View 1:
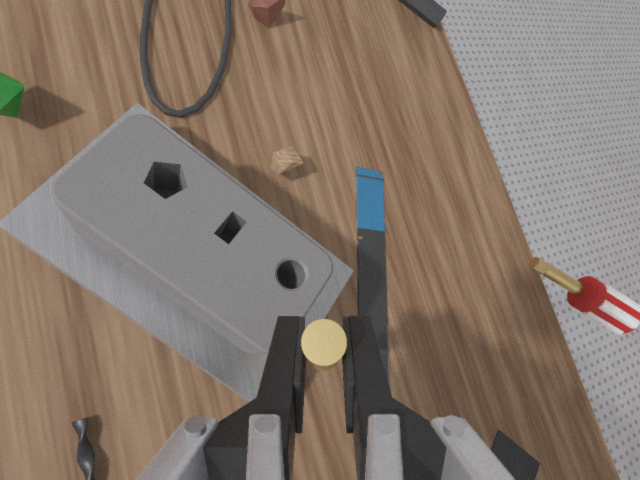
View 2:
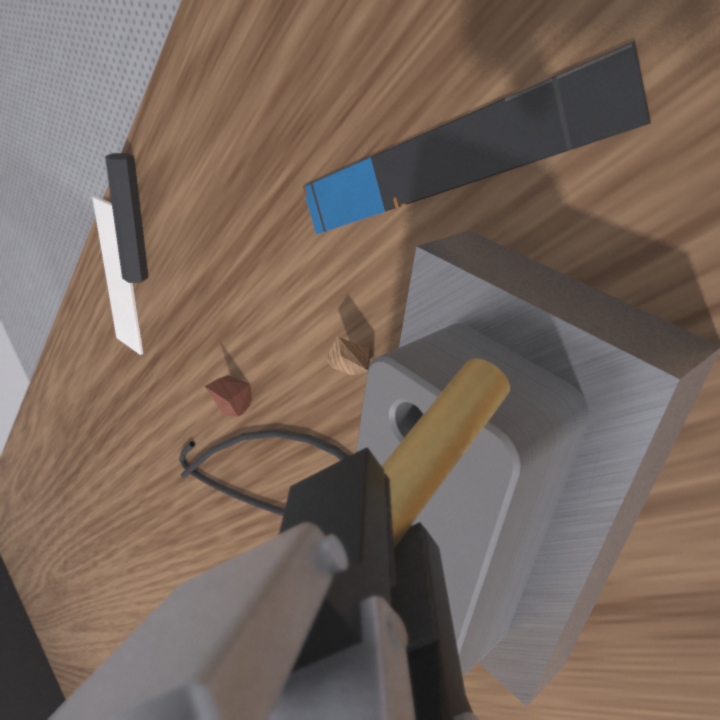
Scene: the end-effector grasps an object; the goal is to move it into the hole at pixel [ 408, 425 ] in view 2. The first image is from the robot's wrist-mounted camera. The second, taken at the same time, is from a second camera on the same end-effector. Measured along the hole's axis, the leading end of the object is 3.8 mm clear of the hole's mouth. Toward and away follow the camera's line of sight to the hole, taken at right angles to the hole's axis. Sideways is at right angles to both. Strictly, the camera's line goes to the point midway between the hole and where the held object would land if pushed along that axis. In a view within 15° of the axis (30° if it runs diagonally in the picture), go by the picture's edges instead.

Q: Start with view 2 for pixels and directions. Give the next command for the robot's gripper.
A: Tilt the object's tail end 19.0° toward the top of the picture and 9.4° toward the viewer, pivoting on its leading end. Shift the object 1.0 mm toward the bottom of the picture and 37.6 mm away from the viewer. Then push it straight in.
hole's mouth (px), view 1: (291, 273)
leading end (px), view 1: (324, 355)
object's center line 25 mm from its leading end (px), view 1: (324, 352)
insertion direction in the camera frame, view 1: [-0.35, 0.27, 0.90]
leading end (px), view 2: (486, 378)
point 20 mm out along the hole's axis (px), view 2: (356, 454)
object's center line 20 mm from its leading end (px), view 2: (440, 438)
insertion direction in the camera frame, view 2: [0.72, -0.31, 0.62]
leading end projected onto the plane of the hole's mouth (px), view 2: (496, 373)
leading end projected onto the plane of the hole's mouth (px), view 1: (320, 356)
